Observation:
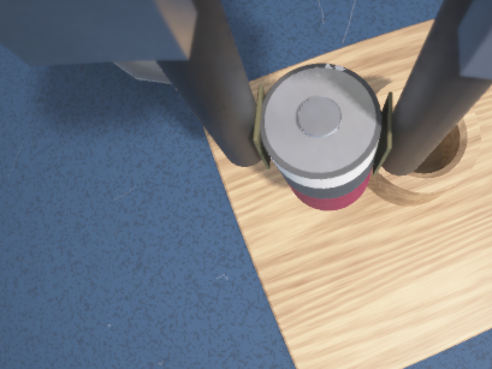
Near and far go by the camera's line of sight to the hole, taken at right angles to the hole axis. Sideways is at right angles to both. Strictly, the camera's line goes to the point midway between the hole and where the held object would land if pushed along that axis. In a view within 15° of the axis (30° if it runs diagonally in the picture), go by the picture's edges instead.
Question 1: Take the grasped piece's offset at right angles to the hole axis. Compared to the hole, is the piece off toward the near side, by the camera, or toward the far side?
Toward the near side, 23.8 mm.
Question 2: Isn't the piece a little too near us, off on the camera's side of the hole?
Yes
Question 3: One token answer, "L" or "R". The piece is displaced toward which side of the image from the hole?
L
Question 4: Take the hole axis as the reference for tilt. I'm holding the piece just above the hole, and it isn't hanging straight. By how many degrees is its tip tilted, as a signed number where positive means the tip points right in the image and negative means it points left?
2°
